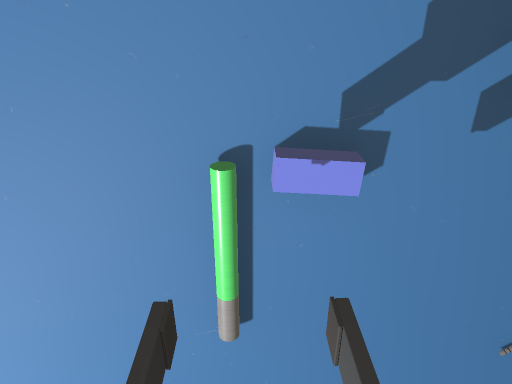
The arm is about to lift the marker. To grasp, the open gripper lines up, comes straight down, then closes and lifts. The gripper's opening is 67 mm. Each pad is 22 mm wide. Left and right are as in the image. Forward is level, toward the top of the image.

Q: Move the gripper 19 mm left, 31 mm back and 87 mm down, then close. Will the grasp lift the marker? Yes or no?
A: Yes

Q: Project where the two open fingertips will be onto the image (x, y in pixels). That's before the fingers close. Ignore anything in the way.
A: (174, 258) and (271, 256)

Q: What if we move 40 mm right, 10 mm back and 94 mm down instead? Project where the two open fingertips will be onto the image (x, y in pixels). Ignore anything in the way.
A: (259, 225) and (356, 223)

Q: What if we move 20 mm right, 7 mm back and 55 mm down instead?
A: (227, 255) and (341, 253)

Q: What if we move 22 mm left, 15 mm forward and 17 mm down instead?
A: (131, 267) and (275, 264)

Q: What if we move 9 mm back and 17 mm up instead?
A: (169, 367) and (333, 363)
